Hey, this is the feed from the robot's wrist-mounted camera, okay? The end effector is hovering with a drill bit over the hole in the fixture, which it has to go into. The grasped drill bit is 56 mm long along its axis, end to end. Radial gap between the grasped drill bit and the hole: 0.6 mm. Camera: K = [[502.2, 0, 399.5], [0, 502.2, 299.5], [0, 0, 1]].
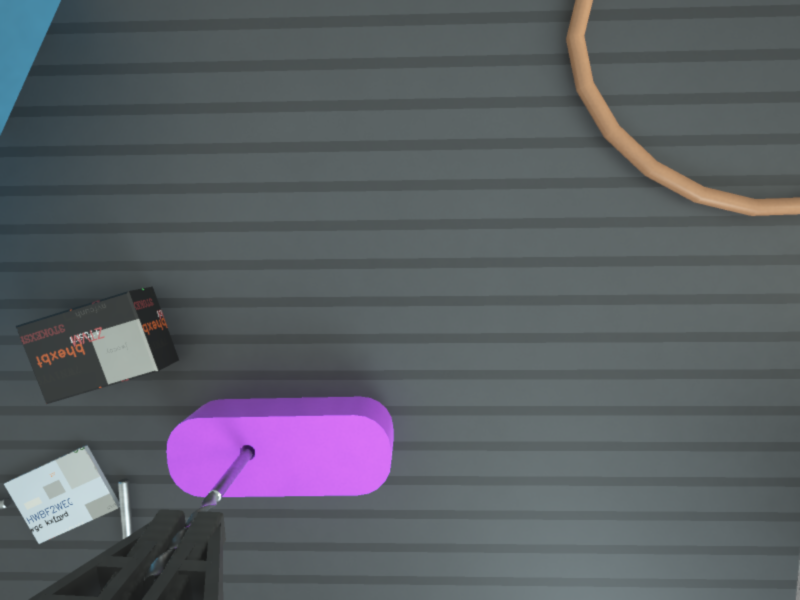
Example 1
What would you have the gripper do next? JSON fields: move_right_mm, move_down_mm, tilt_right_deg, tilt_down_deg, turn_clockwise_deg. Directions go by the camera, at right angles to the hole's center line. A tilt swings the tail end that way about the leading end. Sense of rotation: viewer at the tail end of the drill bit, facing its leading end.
{"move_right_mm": 0.0, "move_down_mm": -0.3, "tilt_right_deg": 0, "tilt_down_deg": 0, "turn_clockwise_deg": 0}
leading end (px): (247, 453)
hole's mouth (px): (247, 452)
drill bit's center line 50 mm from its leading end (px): (165, 560)
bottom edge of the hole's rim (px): (247, 459)
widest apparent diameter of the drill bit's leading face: 11 px
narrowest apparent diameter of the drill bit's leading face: 10 px
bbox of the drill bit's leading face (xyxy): [241, 448, 252, 458]
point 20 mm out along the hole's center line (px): (221, 485)
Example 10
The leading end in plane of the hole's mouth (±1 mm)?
yes
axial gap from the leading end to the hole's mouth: 0.2 mm
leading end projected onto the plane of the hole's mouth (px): (247, 453)
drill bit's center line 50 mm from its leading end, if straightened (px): (164, 560)
